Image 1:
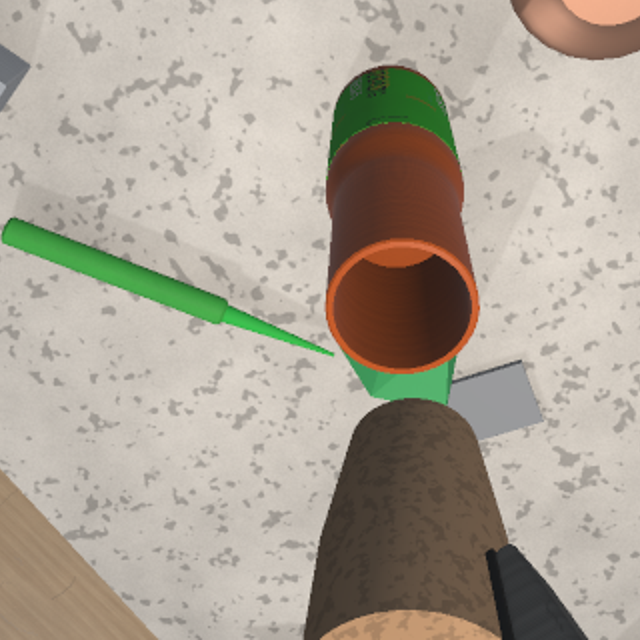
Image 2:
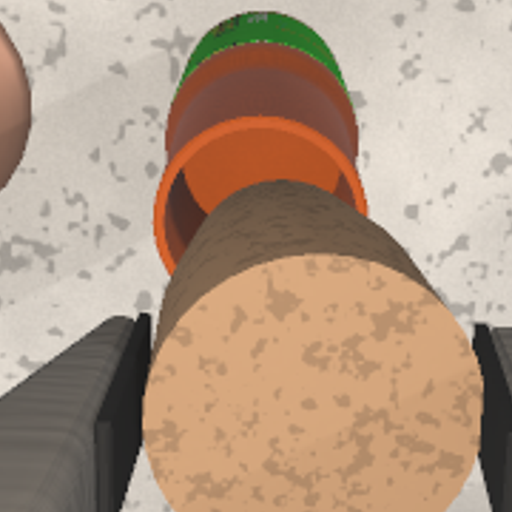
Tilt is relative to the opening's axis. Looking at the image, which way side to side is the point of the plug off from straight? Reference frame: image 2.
Left

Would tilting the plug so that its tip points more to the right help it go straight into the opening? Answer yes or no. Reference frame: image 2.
yes

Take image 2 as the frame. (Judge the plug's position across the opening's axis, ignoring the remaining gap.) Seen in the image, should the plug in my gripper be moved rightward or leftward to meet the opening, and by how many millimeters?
Leftward, 2.3 mm

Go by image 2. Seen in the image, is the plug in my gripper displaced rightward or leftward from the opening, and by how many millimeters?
Rightward, 2.3 mm

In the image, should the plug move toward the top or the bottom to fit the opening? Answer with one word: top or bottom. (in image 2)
bottom
